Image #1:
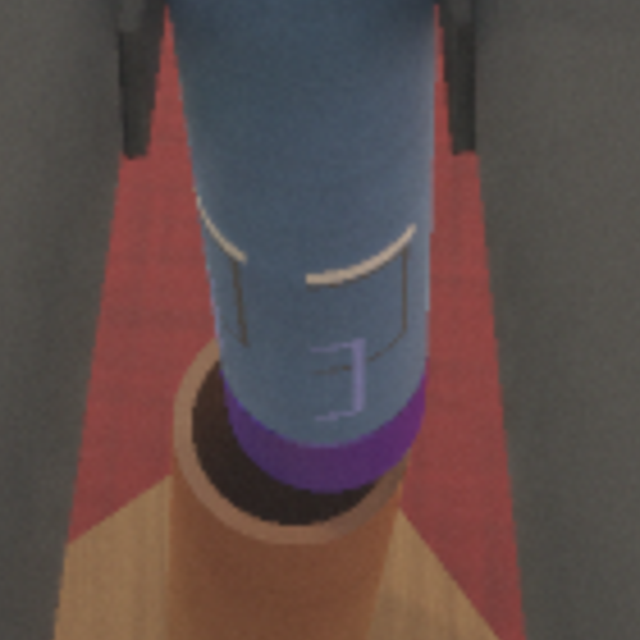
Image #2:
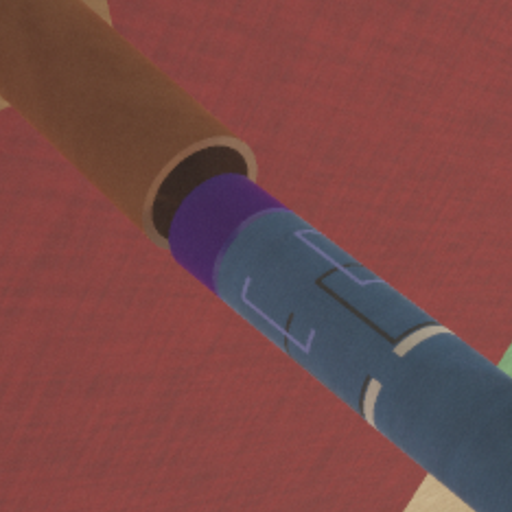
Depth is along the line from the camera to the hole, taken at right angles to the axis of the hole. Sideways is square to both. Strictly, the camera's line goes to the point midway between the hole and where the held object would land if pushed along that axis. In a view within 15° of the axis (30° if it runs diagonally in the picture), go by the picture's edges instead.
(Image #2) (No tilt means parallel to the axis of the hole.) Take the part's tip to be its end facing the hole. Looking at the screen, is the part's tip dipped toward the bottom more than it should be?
Yes
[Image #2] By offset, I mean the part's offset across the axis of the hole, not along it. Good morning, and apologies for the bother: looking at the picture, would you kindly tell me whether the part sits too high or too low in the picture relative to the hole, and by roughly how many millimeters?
Too low, by 1.4 mm
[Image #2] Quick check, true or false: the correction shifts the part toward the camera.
True
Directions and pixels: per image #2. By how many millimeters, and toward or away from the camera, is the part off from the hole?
2.2 mm away from the camera.
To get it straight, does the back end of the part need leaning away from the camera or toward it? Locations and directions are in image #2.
Away from the camera
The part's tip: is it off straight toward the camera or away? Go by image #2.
Away, by 4°.
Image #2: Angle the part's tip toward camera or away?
toward
